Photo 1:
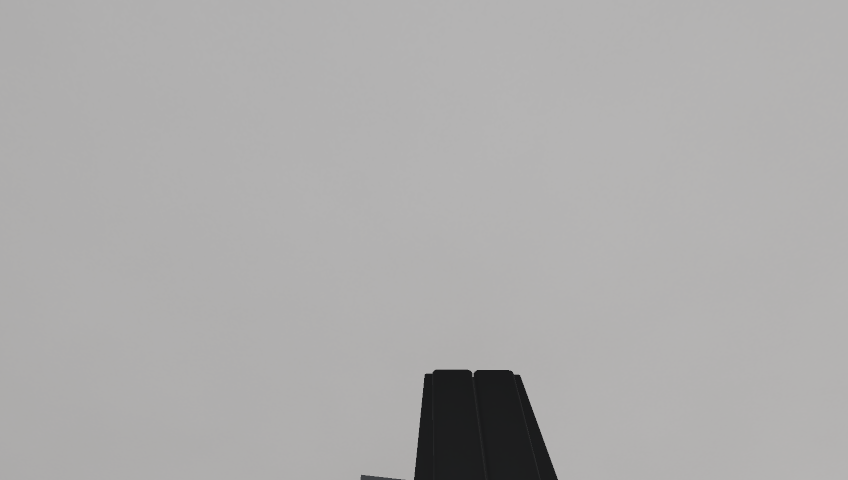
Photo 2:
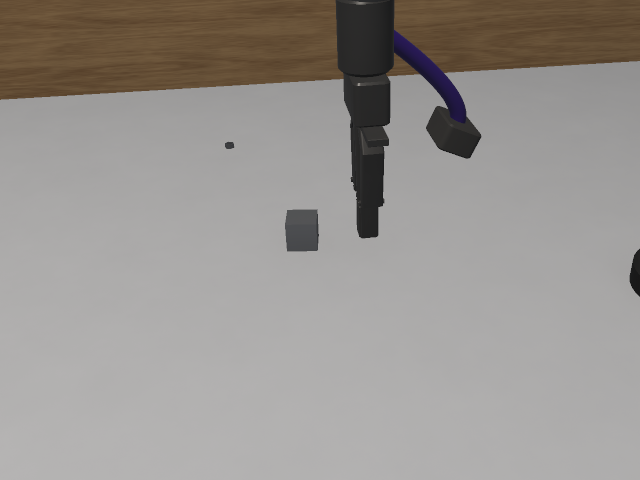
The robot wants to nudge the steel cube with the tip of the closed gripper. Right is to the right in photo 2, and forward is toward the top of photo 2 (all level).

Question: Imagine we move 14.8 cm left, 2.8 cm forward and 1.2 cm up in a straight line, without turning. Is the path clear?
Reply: No.
